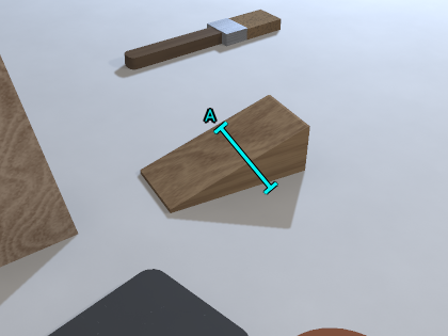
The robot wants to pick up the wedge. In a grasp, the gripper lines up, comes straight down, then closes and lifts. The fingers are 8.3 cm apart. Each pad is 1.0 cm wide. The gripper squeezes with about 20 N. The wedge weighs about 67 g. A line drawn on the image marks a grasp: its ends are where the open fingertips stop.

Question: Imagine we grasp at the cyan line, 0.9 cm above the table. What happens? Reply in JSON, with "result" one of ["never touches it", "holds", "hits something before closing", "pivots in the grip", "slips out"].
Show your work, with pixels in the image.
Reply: Open fingertips: (220, 127) and (270, 188)
Way in: clear.
The fingers overlap it by 1.9 cm from their tips.
Width at the pads: 5.1 cm
Once gripped, the pads press on it about 5° from head-on.
Weight: about 67 g
Center of mass: (241, 151), 0.2 cm horizontally from the middle of where it's gripped
The pads can hold that.
Answer: {"result": "holds"}
